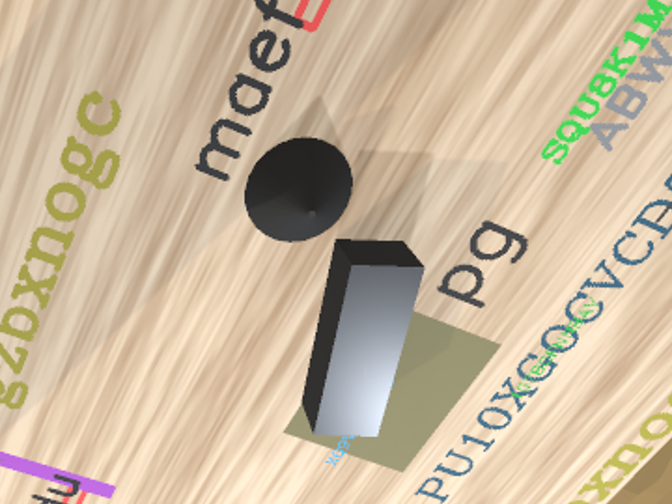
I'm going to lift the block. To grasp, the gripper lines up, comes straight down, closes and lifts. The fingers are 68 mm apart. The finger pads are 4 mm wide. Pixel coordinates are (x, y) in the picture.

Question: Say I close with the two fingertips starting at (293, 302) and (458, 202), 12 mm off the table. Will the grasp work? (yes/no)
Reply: no
